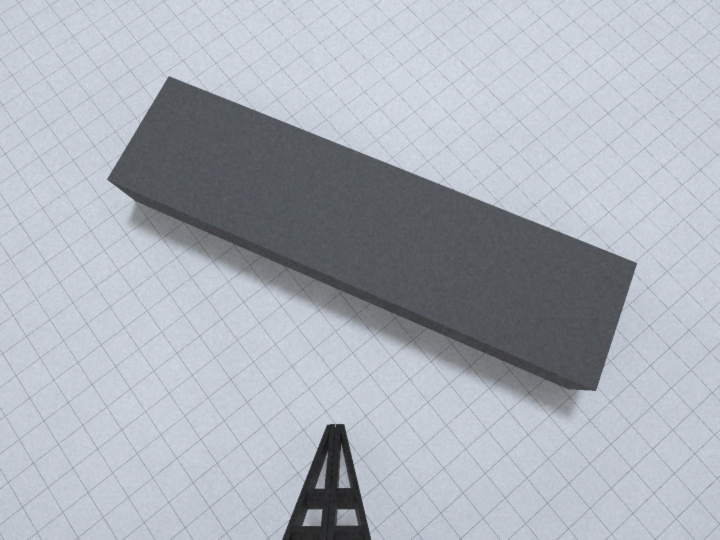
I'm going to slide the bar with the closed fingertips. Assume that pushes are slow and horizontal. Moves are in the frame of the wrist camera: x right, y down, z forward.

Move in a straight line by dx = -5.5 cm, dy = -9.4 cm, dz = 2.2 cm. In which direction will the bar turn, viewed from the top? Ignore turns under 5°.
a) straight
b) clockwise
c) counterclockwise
b

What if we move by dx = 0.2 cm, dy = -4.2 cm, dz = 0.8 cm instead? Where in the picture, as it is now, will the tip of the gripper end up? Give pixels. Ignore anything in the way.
(344, 296)
